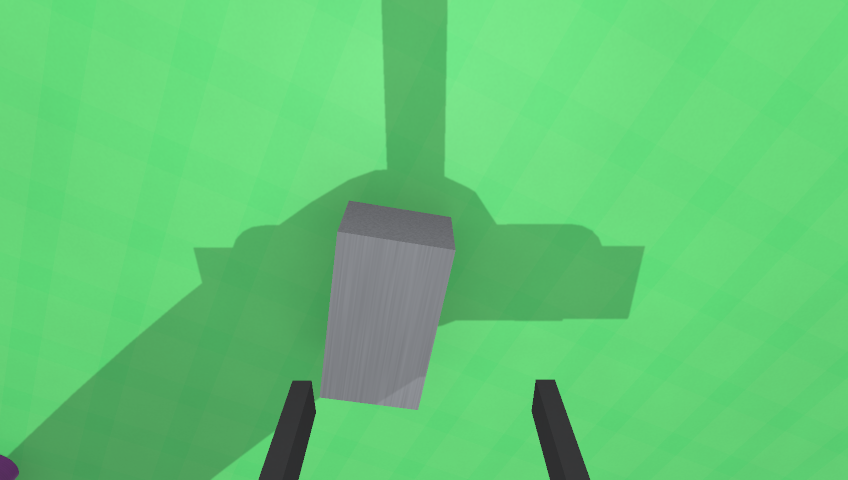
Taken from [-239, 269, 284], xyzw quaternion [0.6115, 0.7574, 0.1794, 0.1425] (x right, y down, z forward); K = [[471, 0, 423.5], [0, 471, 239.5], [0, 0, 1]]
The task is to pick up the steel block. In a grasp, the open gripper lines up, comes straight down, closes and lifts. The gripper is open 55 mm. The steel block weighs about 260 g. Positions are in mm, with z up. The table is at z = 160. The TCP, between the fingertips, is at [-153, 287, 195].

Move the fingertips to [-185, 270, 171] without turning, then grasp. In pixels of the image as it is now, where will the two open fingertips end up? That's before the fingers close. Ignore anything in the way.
[282, 228] and [489, 227]

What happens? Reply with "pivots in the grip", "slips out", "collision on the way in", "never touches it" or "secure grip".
secure grip
